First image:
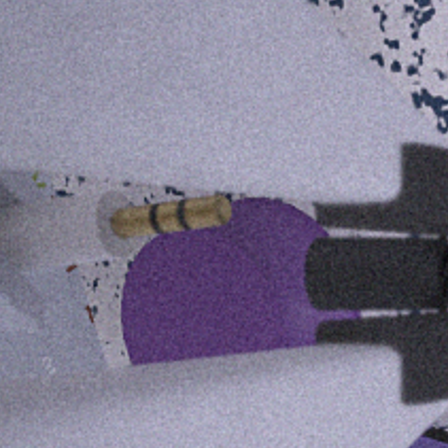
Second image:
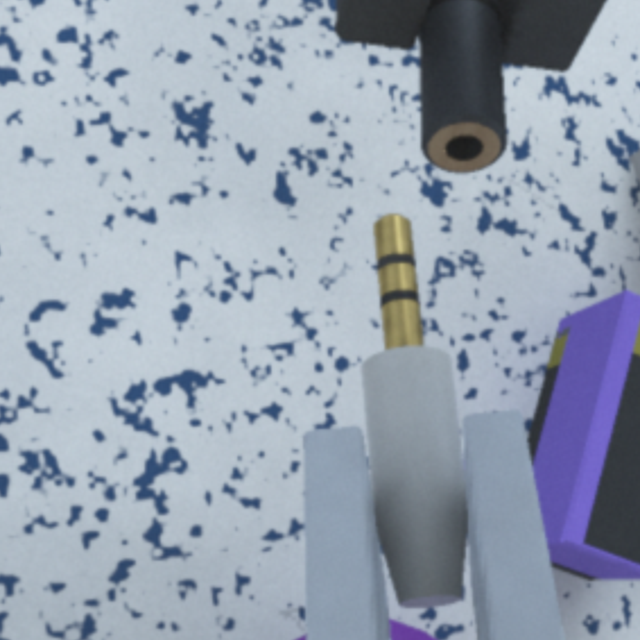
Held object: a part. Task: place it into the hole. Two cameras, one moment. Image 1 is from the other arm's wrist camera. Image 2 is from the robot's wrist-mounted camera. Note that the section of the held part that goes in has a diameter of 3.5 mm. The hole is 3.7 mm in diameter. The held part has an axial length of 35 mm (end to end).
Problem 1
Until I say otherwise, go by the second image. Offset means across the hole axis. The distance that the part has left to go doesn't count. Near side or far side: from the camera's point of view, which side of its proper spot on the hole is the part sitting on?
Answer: Near side

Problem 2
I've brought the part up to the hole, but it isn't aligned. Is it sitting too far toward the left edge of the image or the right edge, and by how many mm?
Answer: The left edge, 6.9 mm

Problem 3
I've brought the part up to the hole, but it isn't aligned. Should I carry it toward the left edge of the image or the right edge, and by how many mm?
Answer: The right edge, 6.9 mm

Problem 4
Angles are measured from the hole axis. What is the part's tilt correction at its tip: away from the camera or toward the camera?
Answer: The tip needs 8° away from the camera.

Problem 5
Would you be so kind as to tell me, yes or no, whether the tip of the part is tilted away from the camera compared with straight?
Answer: No

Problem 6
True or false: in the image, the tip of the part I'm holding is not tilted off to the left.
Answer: False
